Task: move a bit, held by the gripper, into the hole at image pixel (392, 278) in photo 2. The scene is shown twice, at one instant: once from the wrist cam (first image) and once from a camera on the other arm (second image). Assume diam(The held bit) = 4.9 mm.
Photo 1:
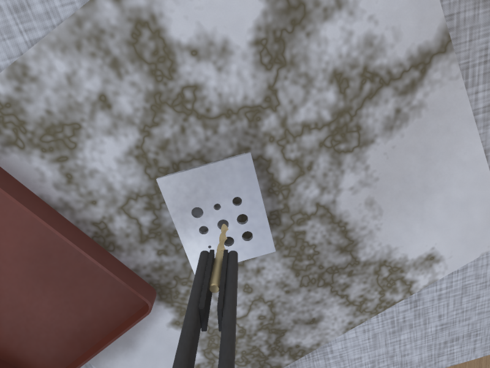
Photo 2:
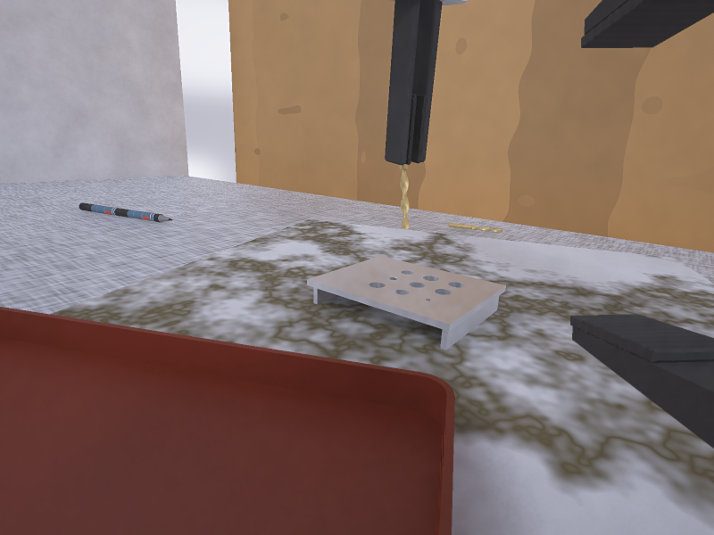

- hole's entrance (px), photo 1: (217, 207)
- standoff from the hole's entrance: 30 mm
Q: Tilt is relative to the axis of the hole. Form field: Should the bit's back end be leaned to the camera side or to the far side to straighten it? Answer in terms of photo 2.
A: The back end should be leaned 2° to the far side.
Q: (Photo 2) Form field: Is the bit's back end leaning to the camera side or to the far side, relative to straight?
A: The back end leans 2° to the camera side.
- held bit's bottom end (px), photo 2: (405, 228)
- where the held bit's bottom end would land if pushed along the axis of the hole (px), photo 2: (401, 277)
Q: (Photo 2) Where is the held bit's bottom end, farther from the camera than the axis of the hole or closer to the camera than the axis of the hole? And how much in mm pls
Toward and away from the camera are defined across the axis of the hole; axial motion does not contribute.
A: farther, 3 mm
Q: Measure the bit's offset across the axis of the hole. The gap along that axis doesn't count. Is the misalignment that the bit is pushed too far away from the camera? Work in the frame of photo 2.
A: Yes
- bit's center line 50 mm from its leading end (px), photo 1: (216, 274)
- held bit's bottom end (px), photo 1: (225, 226)
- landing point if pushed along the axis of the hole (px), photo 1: (224, 208)
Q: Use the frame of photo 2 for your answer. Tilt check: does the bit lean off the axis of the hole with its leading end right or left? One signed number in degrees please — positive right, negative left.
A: 5
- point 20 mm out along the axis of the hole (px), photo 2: (395, 245)
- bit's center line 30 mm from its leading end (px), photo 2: (404, 174)
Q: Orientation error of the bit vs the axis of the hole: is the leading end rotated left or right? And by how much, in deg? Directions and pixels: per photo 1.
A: right, 6°
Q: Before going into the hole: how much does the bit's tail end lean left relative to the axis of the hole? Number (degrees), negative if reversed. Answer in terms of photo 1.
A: 6
